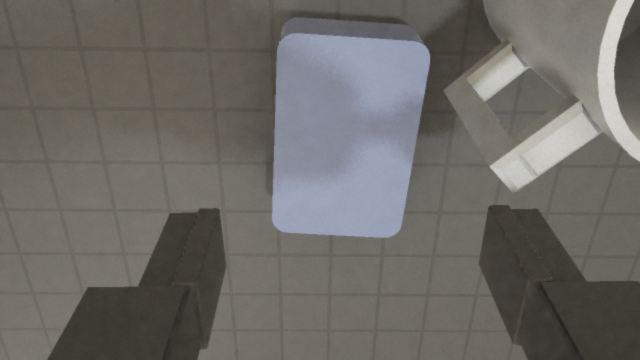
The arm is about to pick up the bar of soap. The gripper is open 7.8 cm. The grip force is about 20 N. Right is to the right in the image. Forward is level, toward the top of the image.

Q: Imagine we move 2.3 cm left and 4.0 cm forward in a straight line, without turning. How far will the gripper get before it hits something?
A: About 0.6 cm
